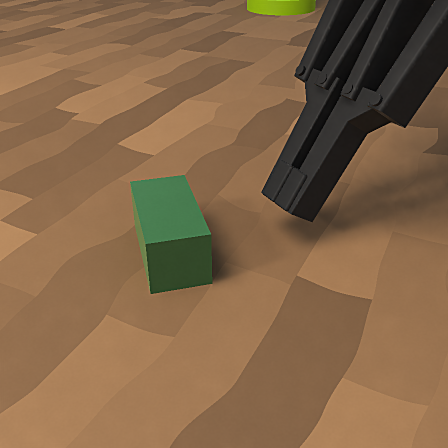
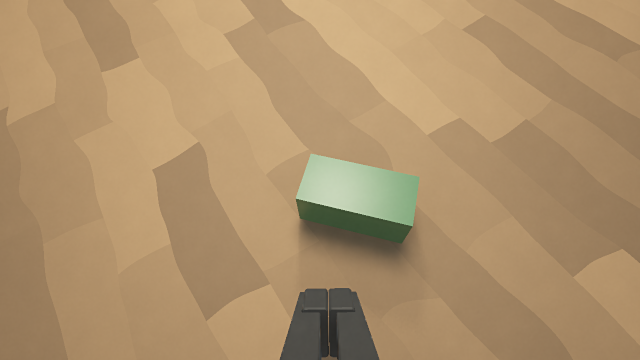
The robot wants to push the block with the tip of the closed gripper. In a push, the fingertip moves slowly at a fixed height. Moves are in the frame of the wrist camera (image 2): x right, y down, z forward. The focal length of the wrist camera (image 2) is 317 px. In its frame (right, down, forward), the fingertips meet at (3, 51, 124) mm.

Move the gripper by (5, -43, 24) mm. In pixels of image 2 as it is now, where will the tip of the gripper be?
(337, 196)

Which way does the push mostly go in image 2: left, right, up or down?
up

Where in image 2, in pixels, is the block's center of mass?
(356, 198)

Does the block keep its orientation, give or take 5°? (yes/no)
no
